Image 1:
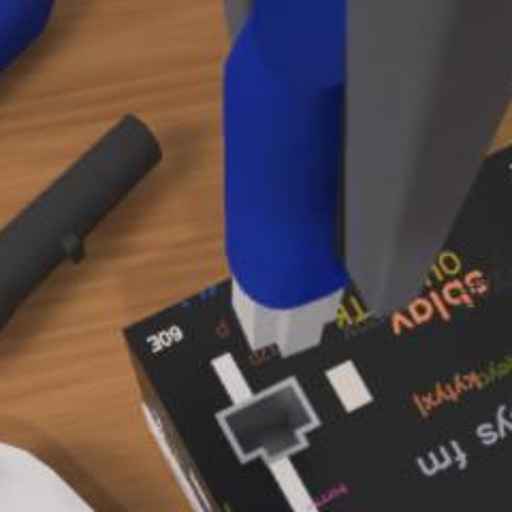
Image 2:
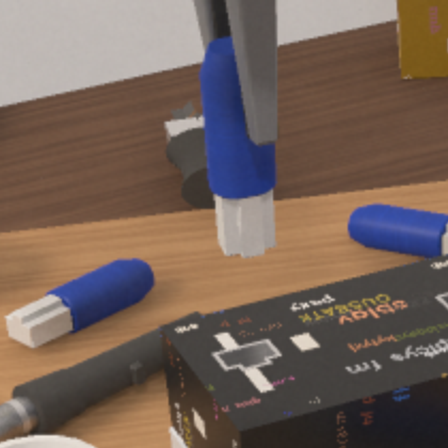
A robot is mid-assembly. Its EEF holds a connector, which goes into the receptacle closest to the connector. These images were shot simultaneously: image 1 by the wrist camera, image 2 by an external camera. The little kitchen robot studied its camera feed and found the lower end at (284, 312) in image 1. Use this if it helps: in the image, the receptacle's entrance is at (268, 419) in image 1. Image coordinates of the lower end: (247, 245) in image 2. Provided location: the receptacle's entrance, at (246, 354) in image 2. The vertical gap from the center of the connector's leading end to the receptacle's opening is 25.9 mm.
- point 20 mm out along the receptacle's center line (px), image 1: (269, 360)
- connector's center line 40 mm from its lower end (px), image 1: (313, 95)
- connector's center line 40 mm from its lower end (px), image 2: (235, 78)
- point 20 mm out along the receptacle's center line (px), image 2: (239, 276)
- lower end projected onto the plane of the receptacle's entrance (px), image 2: (256, 347)
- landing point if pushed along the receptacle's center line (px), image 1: (279, 398)
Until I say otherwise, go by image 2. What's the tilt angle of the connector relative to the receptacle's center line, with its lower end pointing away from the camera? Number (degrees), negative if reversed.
4.7
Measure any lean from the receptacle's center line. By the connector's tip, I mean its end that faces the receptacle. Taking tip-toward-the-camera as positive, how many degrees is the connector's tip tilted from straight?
-4.7 degrees
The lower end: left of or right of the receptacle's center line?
right
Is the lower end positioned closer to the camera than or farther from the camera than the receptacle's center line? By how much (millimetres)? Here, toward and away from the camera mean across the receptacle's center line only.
farther, 3 mm
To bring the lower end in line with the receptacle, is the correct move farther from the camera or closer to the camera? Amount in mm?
closer, 3 mm
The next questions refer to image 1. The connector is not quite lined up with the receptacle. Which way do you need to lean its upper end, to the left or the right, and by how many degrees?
To the left, 2.0°
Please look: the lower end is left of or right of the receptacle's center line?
right
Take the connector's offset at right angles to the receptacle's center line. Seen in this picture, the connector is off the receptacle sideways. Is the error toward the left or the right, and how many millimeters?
Toward the right, 2 mm
